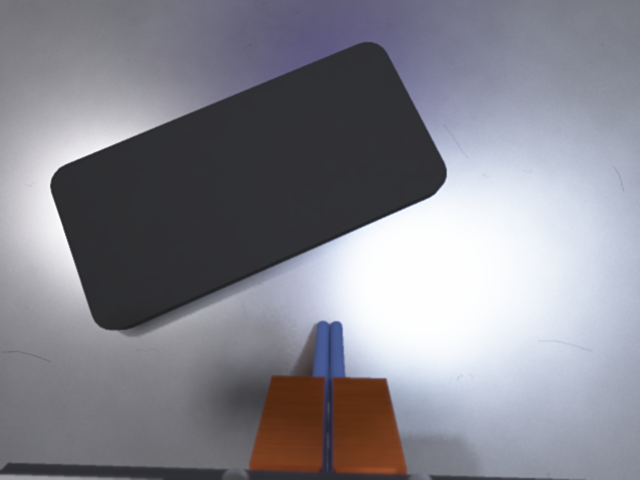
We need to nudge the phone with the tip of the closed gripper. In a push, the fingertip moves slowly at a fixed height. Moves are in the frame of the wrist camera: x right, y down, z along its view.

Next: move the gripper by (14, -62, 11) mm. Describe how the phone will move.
It slides, and turns counterclockwise by about 15° (seen from above).

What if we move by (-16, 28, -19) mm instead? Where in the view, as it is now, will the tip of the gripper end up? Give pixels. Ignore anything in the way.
(283, 440)
